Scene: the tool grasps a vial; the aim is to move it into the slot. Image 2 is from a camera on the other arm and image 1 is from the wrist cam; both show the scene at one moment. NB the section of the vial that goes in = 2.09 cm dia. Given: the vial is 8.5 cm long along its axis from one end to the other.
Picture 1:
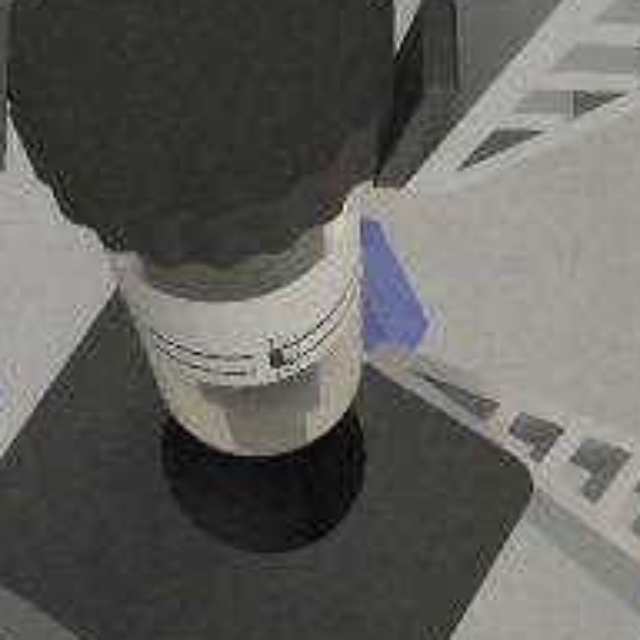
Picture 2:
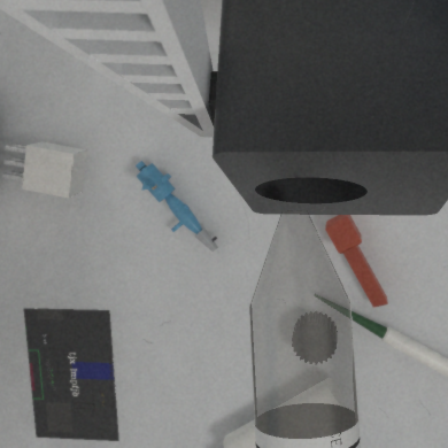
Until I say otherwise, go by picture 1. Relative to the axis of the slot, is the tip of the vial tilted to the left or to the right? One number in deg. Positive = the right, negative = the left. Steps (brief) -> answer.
Tip at [268, 408]
50 mm back along its center line: [233, 239]
If it were straight, that would be at [353, 265]
The difference has a component of 116.6 px to the left
At about 11.95 px/mm, that's 116.6 / 11.95 = 9.8 mm
Its tail end leans asin(9.8 / 50) = 11° that way, so its tip points to the right
Answer: 11
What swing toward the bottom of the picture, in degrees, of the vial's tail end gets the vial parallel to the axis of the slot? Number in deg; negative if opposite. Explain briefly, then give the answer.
Tip at [268, 408]
50 mm back along its center line: [233, 239]
If it were straight, that would be at [353, 265]
The difference has a component of 30.4 px toward the top of the picture
At about 11.37 px/mm, that's 30.4 / 11.37 = 2.7 mm
Its tail end leans asin(2.7 / 50) = 3° that way, so its tip points toward the bottom of the picture
Answer: 3
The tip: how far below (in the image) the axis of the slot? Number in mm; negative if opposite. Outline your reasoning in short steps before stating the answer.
Tip at [268, 408], slot at [263, 451]
Gap along the axis ≈ 3.6 mm
Pushed straight in, it lands at [263, 415]
Its miss has a component of 35.7 px toward the top of the picture
Scale that way ≈ 8.74 px/mm
Offset = 35.7 / 8.74 = 4.1 mm
Answer: -4.1
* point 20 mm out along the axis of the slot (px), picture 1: [291, 409]
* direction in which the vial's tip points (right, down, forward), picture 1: [0.21, 0.35, 0.91]
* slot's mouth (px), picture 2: [310, 191]
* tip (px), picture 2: [294, 210]
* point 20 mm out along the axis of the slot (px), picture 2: [309, 290]
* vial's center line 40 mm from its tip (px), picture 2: [305, 408]
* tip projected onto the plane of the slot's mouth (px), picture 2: [294, 194]
